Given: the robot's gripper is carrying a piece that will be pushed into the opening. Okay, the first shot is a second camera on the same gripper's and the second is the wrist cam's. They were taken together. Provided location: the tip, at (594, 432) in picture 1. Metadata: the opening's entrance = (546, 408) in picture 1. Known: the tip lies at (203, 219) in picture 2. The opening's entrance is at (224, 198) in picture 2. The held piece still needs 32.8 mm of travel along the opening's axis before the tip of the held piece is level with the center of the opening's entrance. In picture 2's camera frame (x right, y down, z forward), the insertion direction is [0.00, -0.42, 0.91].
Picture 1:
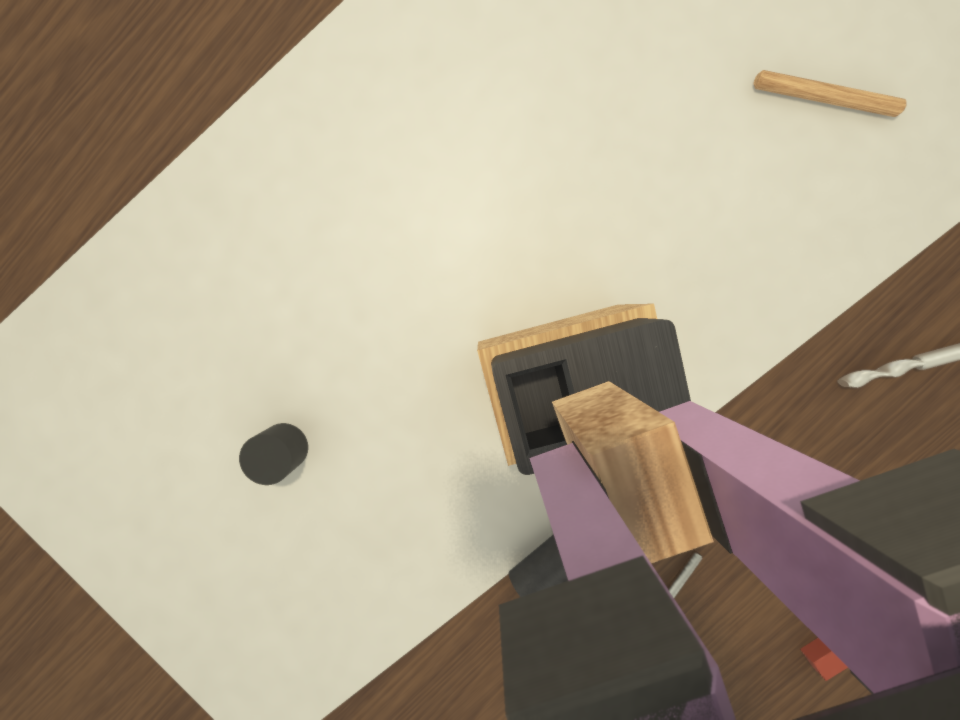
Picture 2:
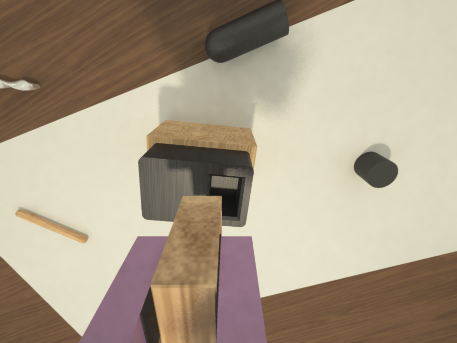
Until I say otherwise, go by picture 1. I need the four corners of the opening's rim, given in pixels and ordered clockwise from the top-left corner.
(511, 378), (562, 364), (580, 438), (530, 451)
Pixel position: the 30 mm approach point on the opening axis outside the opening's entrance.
(557, 426)
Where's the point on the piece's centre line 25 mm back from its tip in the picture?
(613, 454)
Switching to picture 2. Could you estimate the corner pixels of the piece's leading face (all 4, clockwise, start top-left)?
(184, 196), (220, 196), (221, 240), (188, 240)
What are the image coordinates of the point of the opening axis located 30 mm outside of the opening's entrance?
(223, 224)
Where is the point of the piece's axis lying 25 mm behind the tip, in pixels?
(198, 250)
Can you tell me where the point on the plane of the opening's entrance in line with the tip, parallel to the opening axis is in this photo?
(208, 191)
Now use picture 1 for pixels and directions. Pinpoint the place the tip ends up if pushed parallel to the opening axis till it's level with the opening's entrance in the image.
(576, 412)
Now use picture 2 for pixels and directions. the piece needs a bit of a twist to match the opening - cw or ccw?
cw
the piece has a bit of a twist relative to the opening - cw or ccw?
ccw
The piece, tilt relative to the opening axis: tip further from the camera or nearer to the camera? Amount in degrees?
1 degree further
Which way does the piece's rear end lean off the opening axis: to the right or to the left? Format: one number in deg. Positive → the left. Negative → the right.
0
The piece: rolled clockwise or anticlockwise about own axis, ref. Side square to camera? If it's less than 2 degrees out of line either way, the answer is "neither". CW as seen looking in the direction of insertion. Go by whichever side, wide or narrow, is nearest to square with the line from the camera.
Anticlockwise
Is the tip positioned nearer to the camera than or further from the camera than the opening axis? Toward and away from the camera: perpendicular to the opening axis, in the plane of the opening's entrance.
Nearer
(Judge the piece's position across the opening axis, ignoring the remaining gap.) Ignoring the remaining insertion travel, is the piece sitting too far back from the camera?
No.
